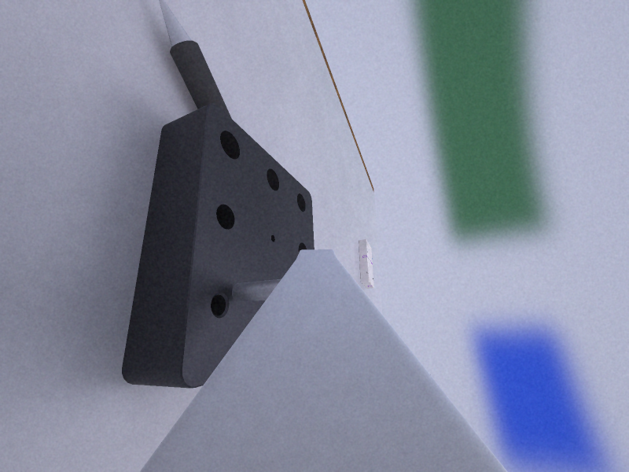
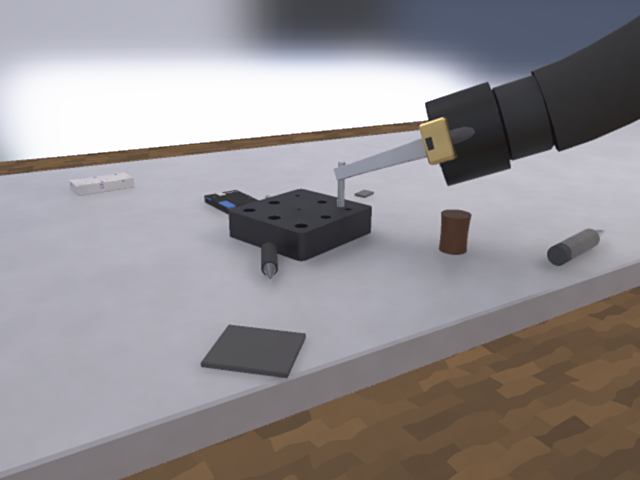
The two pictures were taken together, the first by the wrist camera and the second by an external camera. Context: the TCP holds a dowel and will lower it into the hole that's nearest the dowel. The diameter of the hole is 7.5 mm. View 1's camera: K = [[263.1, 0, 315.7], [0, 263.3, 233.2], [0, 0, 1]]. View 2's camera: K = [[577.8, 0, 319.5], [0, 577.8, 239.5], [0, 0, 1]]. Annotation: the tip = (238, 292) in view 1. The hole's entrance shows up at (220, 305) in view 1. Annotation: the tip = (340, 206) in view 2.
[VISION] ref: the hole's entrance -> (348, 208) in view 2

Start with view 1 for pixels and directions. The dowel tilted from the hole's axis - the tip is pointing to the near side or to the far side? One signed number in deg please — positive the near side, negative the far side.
0.5

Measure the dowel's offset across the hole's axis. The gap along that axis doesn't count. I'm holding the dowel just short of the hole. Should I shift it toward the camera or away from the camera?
I should shift it toward the camera.

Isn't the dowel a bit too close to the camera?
No

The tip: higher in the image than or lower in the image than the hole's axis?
Higher

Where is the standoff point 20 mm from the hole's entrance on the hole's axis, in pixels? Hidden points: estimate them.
(265, 300)

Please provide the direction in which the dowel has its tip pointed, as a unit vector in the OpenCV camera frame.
[-0.92, 0.15, 0.37]

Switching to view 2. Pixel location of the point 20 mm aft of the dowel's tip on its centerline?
(341, 186)

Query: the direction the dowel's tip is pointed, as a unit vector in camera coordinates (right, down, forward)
[-0.02, 0.94, 0.33]

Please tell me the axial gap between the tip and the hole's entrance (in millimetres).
2.8

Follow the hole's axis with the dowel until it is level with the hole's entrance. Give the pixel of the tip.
(340, 208)

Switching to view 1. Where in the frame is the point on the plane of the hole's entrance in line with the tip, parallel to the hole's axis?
(232, 293)
